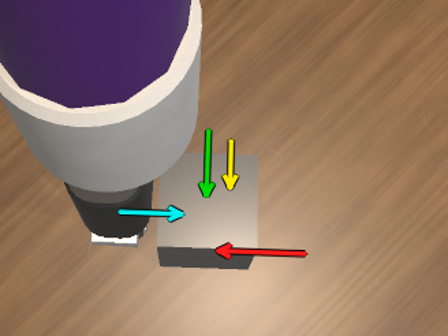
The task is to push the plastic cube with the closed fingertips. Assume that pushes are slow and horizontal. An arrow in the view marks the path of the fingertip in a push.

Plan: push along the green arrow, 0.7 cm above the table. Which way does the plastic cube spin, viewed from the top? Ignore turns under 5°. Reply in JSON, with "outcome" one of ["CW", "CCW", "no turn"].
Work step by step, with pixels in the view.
The push goes from [208, 130] to [206, 195].
In the view, it goes mostly down.
The center of mass is at [206, 213]. Projected to the push's height, it's at [205, 222].
The push's line passes through the center of mass.
Pushing down, through the center of mass, slides it with almost no turn.
Answer: {"outcome": "no turn"}
